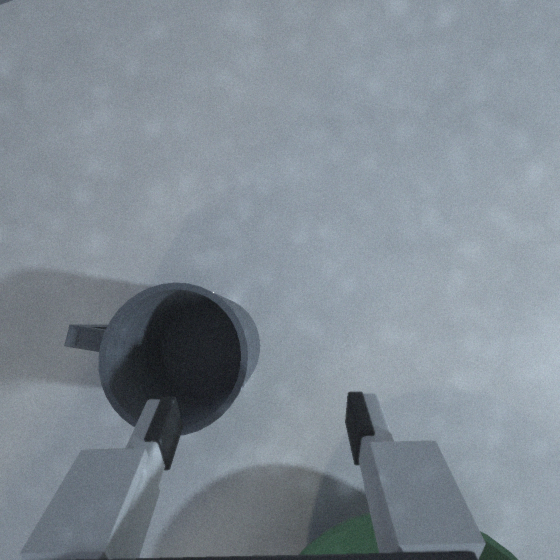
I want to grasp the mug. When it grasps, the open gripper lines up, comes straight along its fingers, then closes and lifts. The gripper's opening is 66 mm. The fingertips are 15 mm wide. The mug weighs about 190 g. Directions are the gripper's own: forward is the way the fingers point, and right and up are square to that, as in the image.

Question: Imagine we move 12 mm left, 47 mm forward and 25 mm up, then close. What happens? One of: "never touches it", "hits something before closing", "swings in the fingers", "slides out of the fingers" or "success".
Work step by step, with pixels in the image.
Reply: Open fingertips: [172, 299] and [305, 294]
Their height above the table: 84 mm
Way in: clear.
Between the pads: nothing. They close 2 mm short of it.
Answer: never touches it

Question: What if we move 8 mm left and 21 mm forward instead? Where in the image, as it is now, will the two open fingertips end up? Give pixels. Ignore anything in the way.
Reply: [175, 375] and [319, 371]

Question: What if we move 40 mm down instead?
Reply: [195, 473] and [340, 469]

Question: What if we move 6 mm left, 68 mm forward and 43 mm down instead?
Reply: [211, 373] and [312, 370]

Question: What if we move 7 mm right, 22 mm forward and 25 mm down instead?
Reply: [214, 410] and [348, 406]
